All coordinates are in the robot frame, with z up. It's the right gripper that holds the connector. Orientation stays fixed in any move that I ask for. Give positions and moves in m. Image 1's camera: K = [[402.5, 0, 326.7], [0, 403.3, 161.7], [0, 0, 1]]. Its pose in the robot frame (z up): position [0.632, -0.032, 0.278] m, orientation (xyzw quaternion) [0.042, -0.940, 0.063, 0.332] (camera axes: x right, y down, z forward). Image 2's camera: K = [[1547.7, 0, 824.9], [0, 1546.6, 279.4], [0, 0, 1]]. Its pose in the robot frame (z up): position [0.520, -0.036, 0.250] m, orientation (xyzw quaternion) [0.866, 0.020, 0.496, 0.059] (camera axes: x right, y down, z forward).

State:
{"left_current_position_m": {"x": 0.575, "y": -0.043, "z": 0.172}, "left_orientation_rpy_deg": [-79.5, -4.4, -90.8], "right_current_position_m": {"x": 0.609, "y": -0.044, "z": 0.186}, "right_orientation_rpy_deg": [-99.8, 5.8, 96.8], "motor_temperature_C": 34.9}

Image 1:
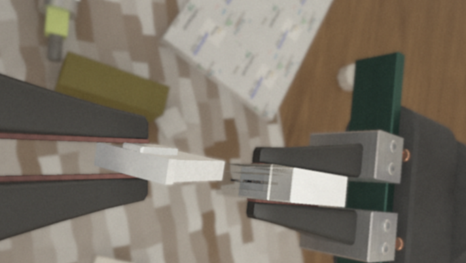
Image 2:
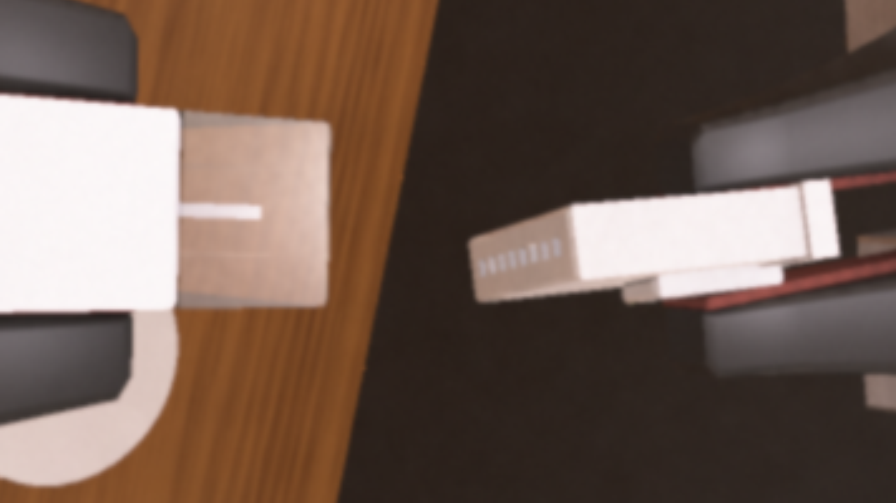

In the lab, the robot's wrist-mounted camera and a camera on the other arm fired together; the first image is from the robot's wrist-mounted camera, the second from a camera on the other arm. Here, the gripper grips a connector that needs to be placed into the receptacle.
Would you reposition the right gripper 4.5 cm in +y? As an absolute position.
{"x": 0.609, "y": 0.001, "z": 0.186}
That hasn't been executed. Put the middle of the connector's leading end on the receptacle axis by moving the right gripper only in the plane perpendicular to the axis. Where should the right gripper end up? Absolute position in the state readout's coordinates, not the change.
{"x": 0.610, "y": -0.042, "z": 0.182}
